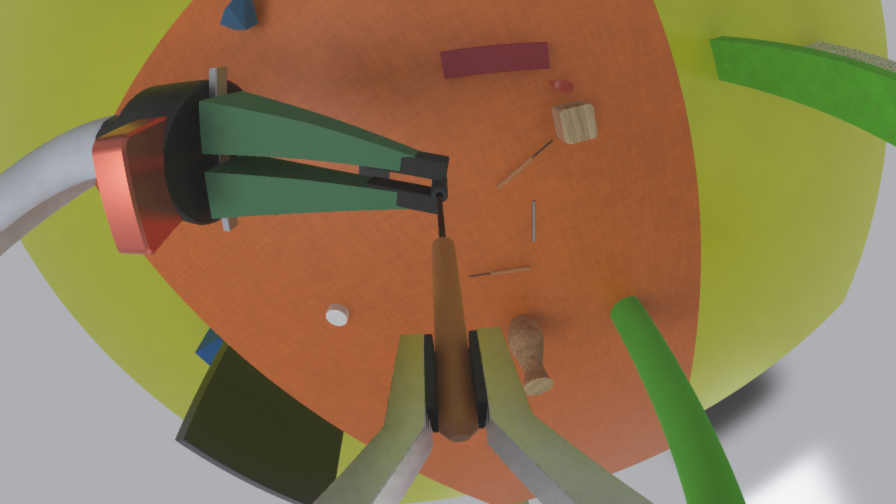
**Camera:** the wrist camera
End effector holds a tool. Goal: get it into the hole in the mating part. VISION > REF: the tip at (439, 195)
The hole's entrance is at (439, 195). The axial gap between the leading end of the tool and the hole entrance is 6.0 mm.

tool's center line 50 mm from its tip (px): (445, 280)
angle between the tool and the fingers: 0°
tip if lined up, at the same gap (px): (439, 201)
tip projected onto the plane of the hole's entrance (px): (439, 189)
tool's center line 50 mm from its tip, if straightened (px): (438, 273)
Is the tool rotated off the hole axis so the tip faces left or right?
left
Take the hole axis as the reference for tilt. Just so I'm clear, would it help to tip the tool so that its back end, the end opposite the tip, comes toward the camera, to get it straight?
Yes
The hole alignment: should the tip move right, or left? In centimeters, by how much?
0.0 cm
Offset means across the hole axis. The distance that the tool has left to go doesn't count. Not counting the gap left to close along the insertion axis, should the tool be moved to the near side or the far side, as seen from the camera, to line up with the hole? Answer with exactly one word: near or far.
far
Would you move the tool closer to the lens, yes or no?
No
